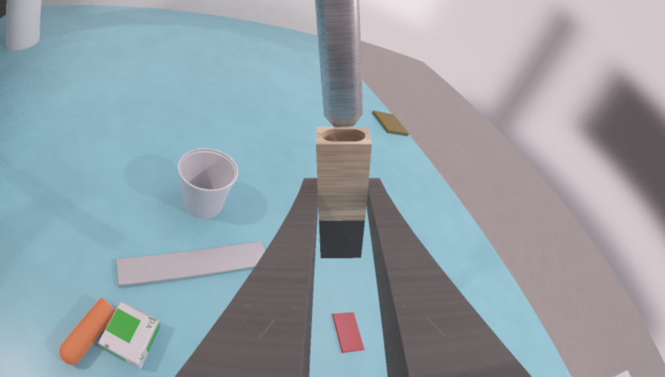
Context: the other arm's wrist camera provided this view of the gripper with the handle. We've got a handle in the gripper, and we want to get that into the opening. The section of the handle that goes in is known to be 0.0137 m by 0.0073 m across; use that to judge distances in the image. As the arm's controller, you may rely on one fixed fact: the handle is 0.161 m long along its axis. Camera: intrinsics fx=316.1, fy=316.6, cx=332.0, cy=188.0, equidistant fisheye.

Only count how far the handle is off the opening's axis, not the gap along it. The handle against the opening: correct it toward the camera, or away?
toward the camera

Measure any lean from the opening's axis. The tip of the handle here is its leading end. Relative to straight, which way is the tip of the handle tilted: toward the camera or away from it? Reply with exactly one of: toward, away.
toward

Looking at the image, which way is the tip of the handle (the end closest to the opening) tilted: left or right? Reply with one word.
right

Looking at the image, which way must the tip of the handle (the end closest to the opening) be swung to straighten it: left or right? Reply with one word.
left

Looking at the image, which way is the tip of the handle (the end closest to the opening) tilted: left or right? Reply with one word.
right
